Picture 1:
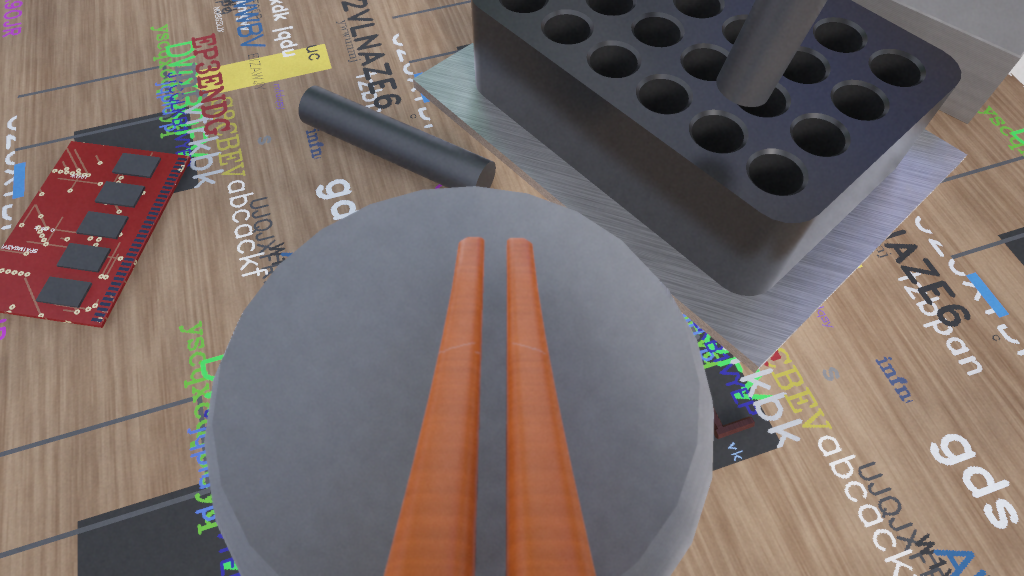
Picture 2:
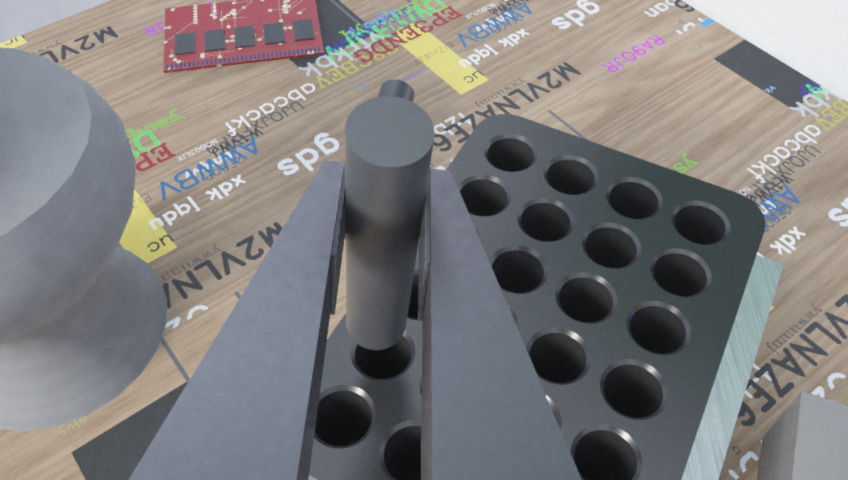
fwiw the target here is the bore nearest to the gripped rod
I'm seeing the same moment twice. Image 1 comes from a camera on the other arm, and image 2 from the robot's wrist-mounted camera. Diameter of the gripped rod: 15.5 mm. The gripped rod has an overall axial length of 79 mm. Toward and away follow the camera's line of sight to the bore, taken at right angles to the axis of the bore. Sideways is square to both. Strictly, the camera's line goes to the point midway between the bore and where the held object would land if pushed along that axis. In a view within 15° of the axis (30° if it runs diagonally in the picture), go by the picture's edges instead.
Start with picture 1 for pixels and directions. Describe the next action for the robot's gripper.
Tilt the gripped rod's upper end 7° left and 5° toward the camera, pivoting on its tip. Move the gripped rod 2 mm left and 1 mm away from the camera. Then push it straight in.
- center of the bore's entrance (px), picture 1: [718, 131]
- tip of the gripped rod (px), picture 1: [742, 87]
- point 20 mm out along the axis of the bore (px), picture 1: [737, 80]
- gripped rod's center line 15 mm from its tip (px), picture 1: [767, 43]
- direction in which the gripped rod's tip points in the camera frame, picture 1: [-0.15, 0.54, 0.83]
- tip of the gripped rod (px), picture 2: [376, 322]
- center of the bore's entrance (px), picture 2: [382, 351]
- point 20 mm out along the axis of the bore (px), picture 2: [379, 313]
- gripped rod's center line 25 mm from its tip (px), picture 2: [379, 276]
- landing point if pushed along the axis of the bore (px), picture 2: [379, 357]
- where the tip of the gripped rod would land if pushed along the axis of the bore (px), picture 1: [724, 134]
